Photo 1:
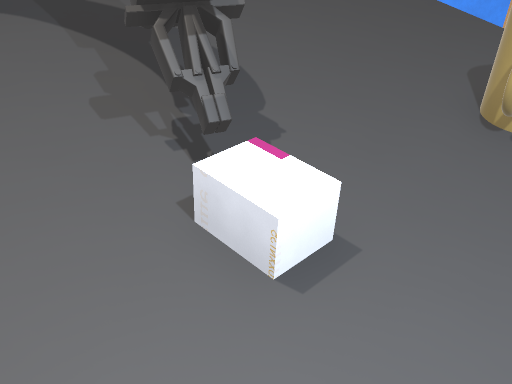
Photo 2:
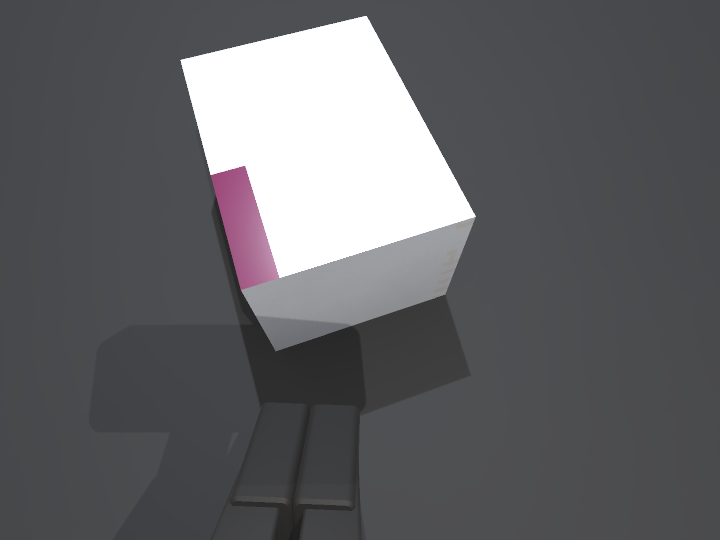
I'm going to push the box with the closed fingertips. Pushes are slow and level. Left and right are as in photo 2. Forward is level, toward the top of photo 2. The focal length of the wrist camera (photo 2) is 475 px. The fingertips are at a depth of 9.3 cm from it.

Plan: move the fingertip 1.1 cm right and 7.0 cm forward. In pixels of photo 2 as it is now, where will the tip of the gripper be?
(365, 162)

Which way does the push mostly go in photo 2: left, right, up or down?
up

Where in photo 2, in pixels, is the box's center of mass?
(320, 184)

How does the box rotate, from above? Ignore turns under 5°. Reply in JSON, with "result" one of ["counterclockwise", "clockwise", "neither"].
{"result": "counterclockwise"}
